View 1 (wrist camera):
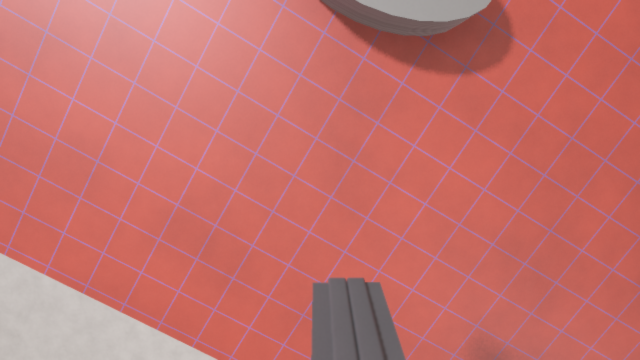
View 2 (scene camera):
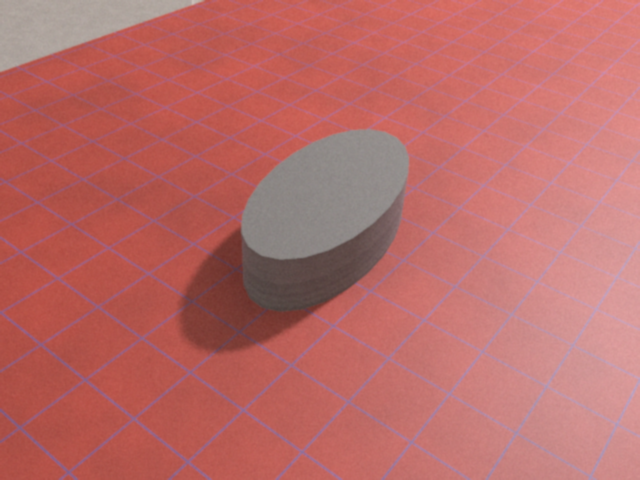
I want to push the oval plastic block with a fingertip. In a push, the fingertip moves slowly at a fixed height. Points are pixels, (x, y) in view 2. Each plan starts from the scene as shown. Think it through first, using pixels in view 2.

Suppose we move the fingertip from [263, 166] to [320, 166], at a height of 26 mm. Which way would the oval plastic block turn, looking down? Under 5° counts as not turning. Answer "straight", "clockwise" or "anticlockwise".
Center of mass: [329, 211]
Looking along the push, its line passes 37 mm left of the center of mass.
Pushing on the left turns it clockwise.
Answer: clockwise

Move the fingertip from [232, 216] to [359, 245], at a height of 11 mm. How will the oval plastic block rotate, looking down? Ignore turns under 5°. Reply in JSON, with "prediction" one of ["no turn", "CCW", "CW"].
Center of mass: [329, 211]
Looking along the push, its line passes 16 mm right of the center of mass.
Pushing on the right turns it counterclockwise.
Answer: {"prediction": "CCW"}

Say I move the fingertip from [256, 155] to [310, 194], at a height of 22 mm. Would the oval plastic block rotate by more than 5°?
Center of mass: [329, 211]
Looking along the push, its line passes 1 mm right of the center of mass.
That leaves almost no lever to turn it.
Answer: No.
